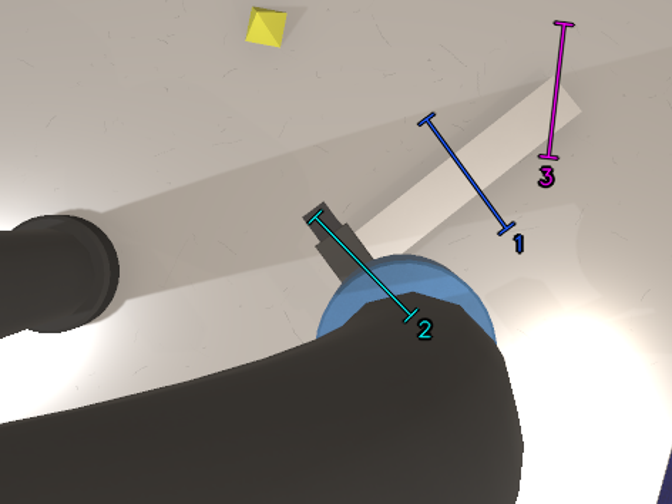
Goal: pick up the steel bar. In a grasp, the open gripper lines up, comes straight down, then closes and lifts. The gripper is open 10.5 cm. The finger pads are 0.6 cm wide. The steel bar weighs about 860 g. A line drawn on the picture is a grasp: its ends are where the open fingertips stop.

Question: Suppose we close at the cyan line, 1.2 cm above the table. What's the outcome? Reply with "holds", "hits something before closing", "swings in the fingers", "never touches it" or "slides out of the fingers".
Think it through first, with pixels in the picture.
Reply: Open fingertips: (315, 217) and (410, 315)
Way in: clear.
Between the pads: nothing. They close 0.6 cm to the side of it.
Answer: never touches it
